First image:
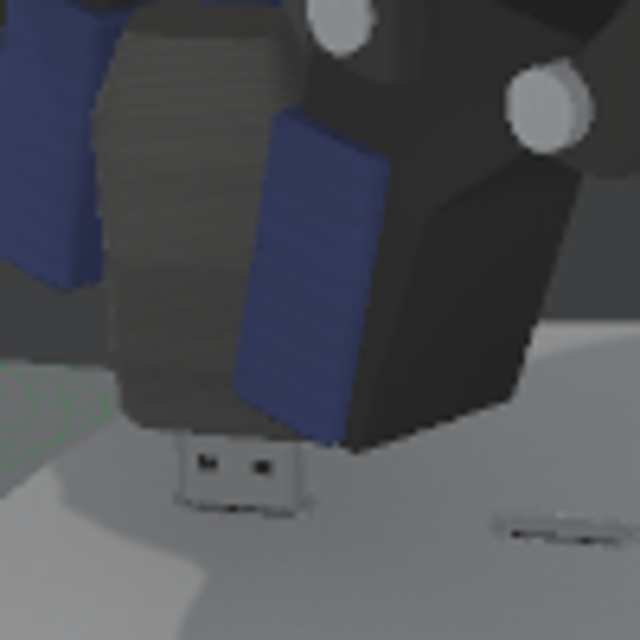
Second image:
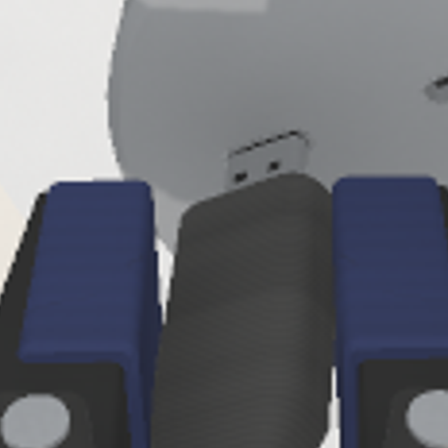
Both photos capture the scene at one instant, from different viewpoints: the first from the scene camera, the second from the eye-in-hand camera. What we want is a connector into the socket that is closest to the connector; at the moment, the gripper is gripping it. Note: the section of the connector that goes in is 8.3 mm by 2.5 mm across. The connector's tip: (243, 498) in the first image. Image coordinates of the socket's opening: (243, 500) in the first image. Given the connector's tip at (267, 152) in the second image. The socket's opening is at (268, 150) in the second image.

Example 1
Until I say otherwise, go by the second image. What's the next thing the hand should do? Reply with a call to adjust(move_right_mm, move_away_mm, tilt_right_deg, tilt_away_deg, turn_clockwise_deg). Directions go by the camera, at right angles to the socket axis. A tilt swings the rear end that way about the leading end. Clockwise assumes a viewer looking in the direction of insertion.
adjust(0.0, 0.0, 0, 0, 0)

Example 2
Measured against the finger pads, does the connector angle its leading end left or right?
right

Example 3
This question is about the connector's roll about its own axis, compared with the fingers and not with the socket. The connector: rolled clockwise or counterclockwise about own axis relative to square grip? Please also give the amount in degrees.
counterclockwise, 31.2°
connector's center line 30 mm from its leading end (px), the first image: (211, 83)
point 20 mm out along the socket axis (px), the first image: (222, 231)
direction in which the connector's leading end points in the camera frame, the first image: [0.12, 0.86, 0.50]
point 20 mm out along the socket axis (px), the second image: (246, 337)
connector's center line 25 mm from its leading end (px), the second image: (240, 392)
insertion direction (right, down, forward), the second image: [0.11, -0.63, 0.77]
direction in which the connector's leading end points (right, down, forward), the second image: [0.11, -0.62, 0.77]
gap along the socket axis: 0.2 mm
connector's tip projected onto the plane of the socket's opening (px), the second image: (267, 150)
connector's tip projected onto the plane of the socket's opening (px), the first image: (243, 500)

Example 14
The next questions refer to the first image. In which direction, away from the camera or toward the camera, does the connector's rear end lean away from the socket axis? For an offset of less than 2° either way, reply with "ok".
ok

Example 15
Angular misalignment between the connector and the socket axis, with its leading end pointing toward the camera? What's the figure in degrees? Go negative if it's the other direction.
0.1

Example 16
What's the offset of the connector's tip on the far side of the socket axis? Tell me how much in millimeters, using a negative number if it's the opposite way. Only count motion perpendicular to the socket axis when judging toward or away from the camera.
0.0

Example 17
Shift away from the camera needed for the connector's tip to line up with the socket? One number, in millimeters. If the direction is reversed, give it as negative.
0.0
